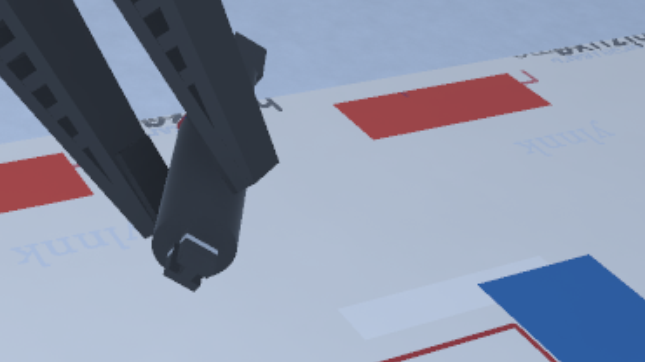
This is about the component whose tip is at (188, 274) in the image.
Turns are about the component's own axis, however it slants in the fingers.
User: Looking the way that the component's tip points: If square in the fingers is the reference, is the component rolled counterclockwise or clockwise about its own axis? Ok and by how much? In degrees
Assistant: 18.1 degrees clockwise
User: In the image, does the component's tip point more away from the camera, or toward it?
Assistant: Toward
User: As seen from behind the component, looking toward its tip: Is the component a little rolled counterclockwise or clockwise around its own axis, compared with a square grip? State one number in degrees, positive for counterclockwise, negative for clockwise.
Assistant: -18.1
